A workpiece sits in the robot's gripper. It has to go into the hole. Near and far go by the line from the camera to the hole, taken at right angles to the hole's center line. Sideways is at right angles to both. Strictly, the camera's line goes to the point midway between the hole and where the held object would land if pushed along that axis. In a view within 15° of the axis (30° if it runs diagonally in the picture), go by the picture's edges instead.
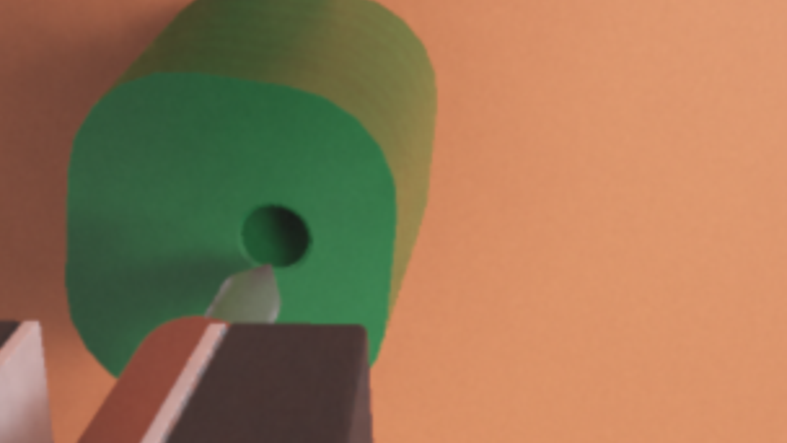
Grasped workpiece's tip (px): (267, 268)
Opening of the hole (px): (274, 238)
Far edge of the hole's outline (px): (260, 266)
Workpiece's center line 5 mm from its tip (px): (253, 294)
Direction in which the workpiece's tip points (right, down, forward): [0.01, -0.38, 0.93]
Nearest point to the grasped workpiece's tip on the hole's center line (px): (267, 252)
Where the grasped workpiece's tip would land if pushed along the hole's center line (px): (274, 253)
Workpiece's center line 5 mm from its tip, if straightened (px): (253, 296)
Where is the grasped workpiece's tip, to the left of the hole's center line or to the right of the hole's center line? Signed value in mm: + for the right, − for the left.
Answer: 1
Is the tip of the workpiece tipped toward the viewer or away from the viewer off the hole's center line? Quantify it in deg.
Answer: Away, 1 degree
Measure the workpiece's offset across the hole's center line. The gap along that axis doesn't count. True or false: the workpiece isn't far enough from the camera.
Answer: False
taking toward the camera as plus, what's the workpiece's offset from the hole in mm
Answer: -1 mm
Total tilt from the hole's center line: 2 degrees
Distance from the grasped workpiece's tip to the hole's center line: 1 mm
